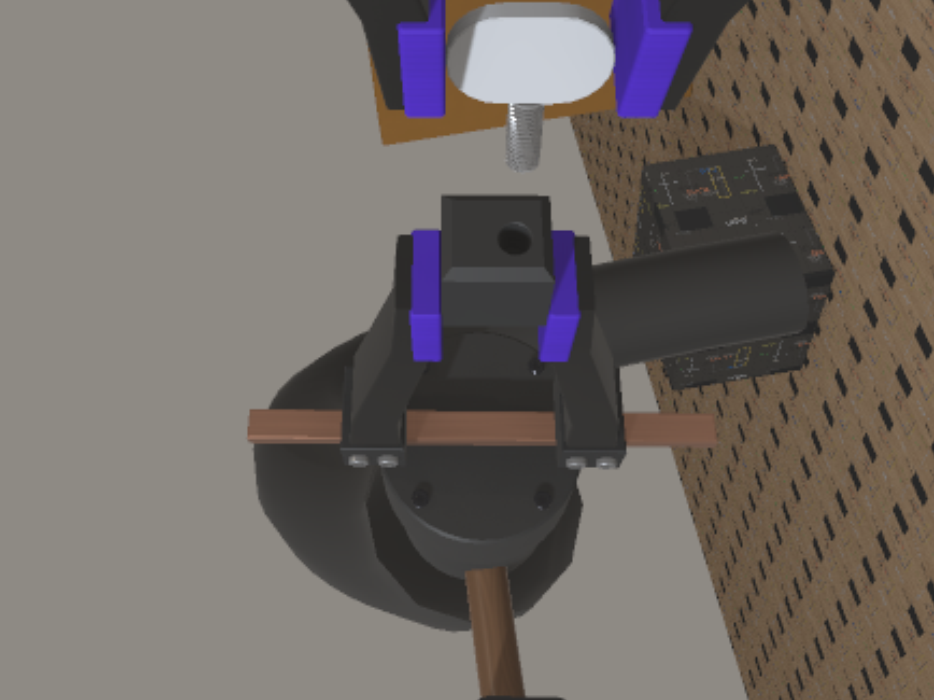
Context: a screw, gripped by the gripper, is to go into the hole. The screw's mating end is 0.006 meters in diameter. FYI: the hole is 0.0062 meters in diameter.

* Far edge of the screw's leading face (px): (523, 148)
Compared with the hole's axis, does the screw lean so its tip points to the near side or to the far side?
Near side
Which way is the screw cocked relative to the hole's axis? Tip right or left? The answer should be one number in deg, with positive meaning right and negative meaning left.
2
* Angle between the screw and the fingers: 19 degrees
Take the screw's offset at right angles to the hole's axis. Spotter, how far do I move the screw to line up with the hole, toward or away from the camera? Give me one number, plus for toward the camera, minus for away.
+4.1 mm
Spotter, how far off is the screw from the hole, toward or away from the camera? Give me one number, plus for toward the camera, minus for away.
-4.1 mm
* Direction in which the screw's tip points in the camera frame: [0.02, 0.73, 0.69]
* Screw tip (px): (522, 160)
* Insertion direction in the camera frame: [0.02, 0.55, 0.83]
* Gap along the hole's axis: 22.4 mm
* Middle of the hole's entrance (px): (515, 238)
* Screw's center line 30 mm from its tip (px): (531, 28)
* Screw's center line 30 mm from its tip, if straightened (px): (533, 62)
